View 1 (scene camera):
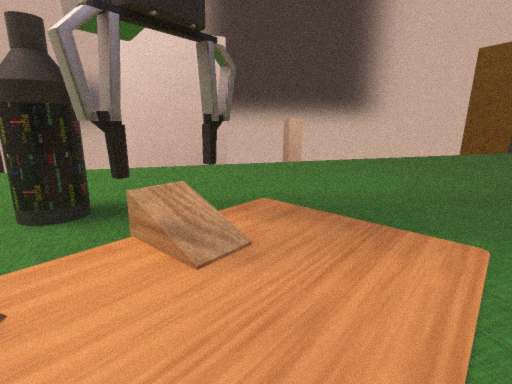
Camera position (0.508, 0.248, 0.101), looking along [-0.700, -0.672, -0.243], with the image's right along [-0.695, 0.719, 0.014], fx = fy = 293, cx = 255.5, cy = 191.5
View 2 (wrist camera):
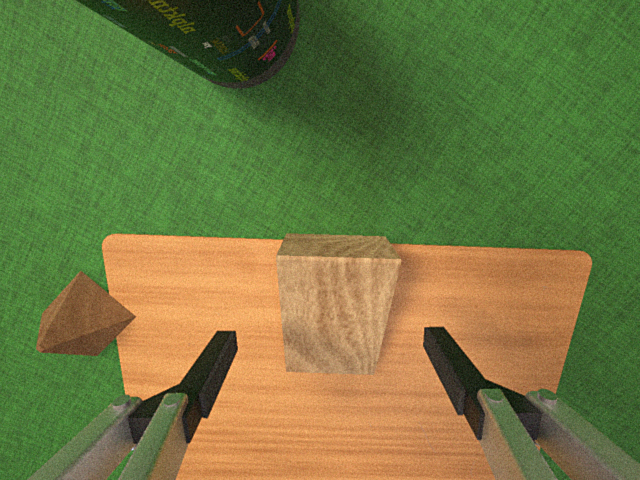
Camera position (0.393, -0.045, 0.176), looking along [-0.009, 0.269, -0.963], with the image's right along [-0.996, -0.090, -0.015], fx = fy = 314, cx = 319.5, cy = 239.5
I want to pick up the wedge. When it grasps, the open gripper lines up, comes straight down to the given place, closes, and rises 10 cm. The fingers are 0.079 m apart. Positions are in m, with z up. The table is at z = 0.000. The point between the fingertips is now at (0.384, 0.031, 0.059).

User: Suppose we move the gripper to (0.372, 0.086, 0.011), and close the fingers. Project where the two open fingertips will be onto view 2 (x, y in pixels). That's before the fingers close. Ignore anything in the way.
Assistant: (275, 374) and (402, 372)

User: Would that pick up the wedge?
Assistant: No

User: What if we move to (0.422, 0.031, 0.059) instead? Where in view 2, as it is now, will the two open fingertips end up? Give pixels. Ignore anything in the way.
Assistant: (148, 332) and (333, 328)

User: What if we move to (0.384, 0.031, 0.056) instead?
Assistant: (239, 336) and (421, 333)

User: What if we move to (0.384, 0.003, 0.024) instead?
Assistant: (256, 254) and (412, 250)

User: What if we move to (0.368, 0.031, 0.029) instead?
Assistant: (282, 309) and (436, 306)
